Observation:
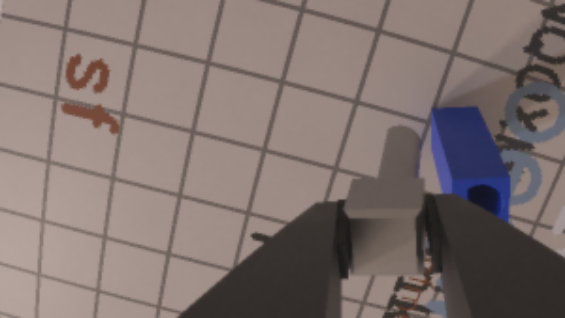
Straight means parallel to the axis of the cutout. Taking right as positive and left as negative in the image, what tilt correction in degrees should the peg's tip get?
-7.1°

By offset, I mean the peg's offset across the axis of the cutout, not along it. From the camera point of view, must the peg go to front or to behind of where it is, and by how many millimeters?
To behind, 18.5 mm

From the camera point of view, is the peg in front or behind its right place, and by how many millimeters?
In front, 18.5 mm

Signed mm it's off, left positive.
13.0 mm
